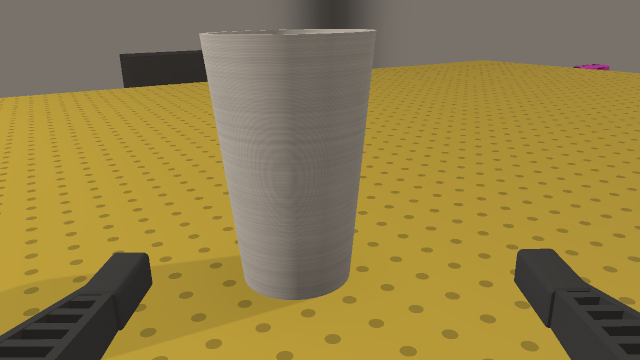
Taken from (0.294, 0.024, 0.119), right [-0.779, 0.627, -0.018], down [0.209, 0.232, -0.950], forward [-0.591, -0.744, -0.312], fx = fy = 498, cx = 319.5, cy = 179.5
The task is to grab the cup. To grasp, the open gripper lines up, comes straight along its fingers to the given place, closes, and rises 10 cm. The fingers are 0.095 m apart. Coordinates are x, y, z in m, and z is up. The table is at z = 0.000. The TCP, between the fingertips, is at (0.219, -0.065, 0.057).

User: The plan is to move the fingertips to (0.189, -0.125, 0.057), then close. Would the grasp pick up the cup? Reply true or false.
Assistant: false

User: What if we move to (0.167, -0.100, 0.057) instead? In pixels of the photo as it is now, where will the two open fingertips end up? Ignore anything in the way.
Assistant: (251, 192) and (505, 189)

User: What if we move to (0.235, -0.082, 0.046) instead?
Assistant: (77, 298) and (421, 296)

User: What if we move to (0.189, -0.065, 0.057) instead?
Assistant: (250, 237) and (570, 234)

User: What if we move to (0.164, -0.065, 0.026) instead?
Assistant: (317, 299) and (593, 297)

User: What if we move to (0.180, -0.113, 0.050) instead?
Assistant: (208, 208) and (455, 205)

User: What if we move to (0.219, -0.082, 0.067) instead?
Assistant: (124, 215) and (464, 211)

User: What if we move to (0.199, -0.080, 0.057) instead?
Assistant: (197, 231) and (508, 228)
